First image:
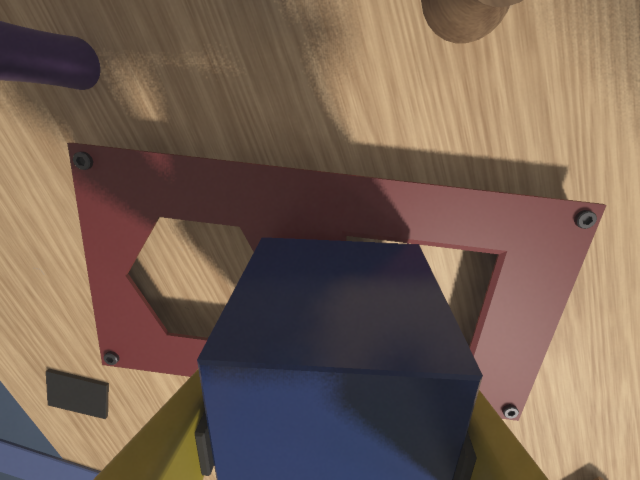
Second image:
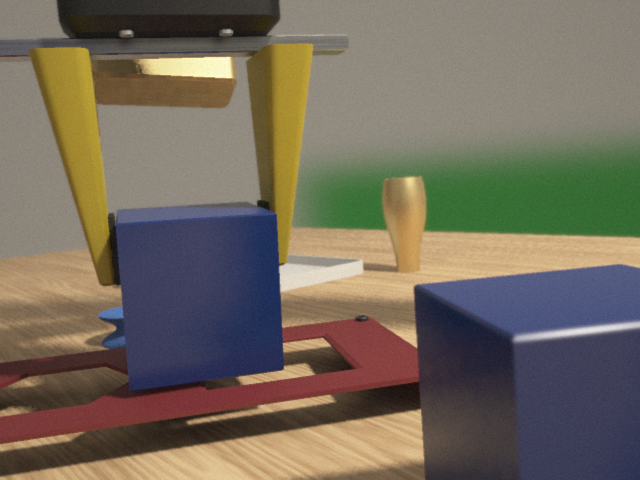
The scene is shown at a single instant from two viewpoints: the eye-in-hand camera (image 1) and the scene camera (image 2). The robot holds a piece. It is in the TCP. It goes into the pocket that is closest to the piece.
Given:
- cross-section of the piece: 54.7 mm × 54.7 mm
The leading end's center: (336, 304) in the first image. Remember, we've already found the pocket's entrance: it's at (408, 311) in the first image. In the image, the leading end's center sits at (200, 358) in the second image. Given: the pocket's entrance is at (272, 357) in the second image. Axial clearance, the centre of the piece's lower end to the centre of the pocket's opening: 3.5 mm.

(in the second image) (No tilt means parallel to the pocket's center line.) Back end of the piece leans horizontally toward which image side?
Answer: Right
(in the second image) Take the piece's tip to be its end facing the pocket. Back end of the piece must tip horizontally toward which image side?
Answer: Left
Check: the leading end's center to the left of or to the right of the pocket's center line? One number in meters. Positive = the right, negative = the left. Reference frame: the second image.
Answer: -0.028
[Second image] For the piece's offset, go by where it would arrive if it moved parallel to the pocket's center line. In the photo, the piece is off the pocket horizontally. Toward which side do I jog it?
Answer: The right side
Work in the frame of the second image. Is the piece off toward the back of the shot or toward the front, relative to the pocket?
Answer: Toward the front
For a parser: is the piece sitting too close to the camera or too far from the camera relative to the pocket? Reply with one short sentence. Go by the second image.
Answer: It is too close to the camera.
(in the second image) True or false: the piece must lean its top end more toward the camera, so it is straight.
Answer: False
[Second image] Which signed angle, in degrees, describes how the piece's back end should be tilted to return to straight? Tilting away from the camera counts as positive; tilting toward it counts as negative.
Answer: +3°
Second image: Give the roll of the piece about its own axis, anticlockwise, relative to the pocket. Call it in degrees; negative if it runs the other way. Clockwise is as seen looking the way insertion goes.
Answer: 4
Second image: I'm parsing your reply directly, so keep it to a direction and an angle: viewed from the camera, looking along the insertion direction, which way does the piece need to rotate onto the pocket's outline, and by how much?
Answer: clockwise 4°
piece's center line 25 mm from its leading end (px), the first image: (335, 352)
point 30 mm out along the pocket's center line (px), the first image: (425, 366)
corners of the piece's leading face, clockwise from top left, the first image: (264, 238), (416, 245), (398, 361), (269, 354)
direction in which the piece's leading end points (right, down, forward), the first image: [0.05, -0.39, 0.92]
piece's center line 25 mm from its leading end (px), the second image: (196, 296)
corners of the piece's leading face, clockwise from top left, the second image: (129, 347), (253, 331), (282, 370), (131, 391)
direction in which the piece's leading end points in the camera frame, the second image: [0.04, 0.99, 0.15]
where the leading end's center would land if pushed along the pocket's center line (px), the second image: (201, 366)
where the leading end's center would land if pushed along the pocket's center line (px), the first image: (336, 299)
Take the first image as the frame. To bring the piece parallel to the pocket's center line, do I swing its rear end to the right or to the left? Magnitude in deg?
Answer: 1 deg left
